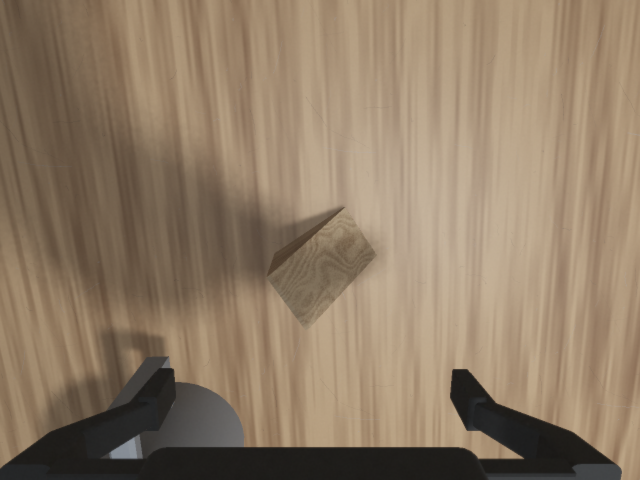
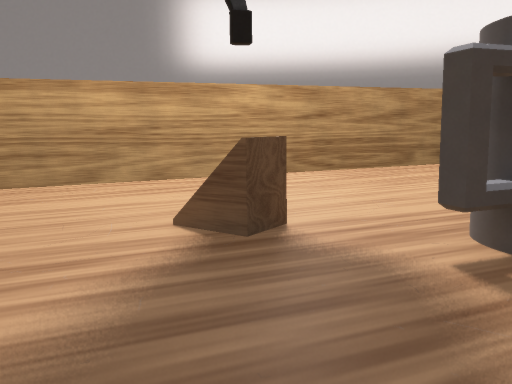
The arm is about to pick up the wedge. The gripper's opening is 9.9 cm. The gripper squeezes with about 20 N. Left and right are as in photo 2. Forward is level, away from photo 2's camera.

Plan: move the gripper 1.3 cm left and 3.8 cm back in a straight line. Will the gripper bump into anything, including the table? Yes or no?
No
